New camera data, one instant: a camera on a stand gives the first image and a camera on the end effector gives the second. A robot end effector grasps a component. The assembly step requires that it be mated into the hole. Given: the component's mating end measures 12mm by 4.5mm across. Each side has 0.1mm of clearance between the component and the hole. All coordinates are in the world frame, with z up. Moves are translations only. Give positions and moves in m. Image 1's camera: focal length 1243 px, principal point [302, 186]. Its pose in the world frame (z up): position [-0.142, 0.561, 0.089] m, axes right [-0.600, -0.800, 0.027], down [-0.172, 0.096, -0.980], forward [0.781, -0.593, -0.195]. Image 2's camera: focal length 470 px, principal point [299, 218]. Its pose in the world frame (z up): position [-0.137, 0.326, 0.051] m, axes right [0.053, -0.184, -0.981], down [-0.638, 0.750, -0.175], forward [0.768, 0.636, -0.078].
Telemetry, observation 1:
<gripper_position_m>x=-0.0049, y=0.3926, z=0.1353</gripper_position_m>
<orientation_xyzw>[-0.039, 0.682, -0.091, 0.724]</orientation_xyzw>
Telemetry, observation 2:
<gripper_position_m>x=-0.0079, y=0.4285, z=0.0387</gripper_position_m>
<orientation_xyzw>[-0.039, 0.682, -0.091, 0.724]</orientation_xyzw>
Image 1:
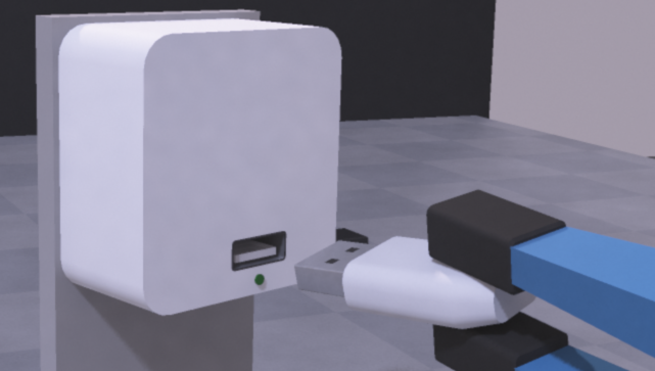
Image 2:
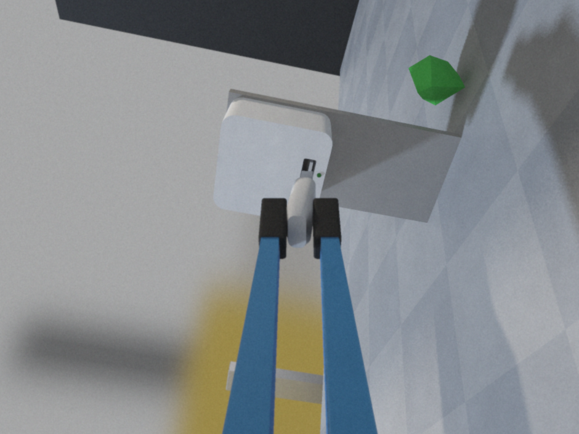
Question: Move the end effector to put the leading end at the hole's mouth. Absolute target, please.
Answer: x=0.0050, y=0.4316, z=0.0387

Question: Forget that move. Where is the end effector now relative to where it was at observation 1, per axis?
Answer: x=-0.0030, y=0.0359, z=-0.0966

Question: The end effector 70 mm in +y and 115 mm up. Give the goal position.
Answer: x=-0.0079, y=0.4985, z=0.1537
